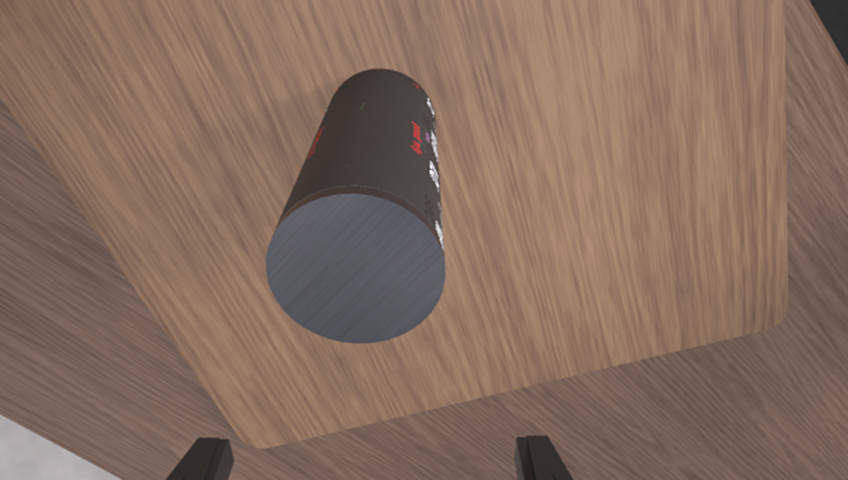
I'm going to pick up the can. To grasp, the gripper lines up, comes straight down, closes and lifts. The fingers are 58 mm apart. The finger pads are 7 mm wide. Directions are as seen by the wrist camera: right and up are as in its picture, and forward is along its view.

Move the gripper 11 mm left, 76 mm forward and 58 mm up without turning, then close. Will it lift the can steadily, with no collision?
Yes

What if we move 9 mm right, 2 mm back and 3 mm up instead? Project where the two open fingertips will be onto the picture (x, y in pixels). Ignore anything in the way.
[273, 434] and [559, 432]

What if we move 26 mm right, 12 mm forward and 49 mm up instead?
[362, 212] and [620, 211]

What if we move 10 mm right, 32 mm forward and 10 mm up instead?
[310, 366] and [533, 365]

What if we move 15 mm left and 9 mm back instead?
[136, 466] and [442, 464]

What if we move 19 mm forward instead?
[258, 420] and [502, 418]

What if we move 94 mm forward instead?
[316, 357] and [475, 356]
